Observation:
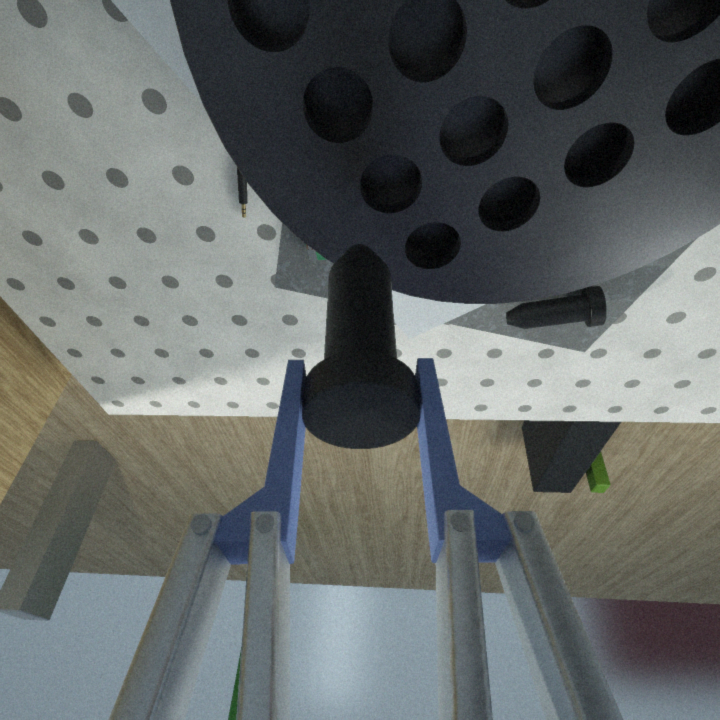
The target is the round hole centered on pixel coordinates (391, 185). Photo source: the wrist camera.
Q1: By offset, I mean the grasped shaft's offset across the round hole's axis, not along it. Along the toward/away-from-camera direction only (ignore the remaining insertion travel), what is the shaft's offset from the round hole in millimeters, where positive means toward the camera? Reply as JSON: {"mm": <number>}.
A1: {"mm": -12.3}
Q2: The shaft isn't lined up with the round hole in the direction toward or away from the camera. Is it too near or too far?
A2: Too far
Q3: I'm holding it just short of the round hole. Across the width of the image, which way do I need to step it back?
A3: To the right.
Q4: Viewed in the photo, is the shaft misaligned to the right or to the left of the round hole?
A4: Left
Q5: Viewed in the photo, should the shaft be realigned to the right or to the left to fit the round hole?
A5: Right
